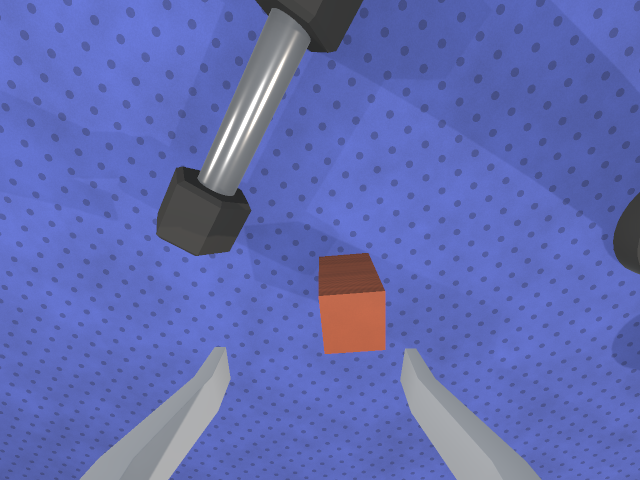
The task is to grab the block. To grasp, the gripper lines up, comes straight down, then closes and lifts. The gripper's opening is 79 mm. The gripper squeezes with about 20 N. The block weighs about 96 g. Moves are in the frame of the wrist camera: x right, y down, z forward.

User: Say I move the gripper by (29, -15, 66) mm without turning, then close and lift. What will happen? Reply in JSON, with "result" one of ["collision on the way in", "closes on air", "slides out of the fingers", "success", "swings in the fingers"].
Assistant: {"result": "success"}

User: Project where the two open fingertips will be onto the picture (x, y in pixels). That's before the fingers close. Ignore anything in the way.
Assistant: (301, 297) and (413, 298)

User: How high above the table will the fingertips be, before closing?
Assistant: 36 mm

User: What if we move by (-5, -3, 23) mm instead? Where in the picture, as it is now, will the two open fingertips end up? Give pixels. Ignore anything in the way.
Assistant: (233, 336) and (379, 338)
